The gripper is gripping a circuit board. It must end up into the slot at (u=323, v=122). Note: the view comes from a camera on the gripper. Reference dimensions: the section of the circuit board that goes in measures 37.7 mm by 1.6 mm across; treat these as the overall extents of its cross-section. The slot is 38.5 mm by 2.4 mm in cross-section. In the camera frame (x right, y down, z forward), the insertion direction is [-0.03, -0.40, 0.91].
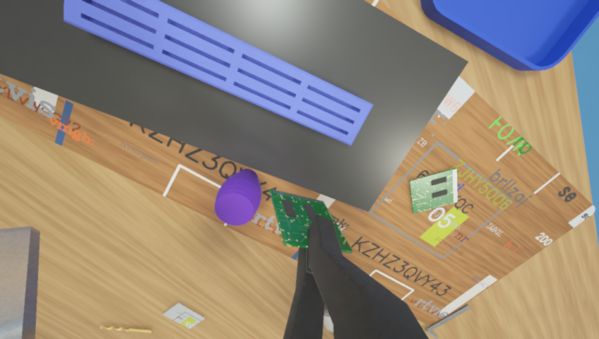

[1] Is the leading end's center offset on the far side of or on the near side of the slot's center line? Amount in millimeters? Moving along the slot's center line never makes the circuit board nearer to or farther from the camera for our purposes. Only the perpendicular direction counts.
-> 34.9 mm to the far side
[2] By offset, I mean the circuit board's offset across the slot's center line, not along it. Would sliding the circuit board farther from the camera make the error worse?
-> Yes
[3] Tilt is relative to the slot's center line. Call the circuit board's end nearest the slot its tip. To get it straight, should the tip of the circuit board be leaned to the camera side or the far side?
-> Lean it 8.5° to the far side.
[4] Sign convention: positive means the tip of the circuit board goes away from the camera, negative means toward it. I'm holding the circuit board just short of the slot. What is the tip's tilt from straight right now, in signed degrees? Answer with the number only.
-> -8.5
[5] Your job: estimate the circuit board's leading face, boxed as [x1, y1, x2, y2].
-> [269, 188, 323, 202]
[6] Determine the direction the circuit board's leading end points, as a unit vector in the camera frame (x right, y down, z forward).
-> [-0.26, -0.47, 0.84]
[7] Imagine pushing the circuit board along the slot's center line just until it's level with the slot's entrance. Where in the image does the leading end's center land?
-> [296, 176]
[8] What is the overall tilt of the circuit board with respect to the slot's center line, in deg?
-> 14.5
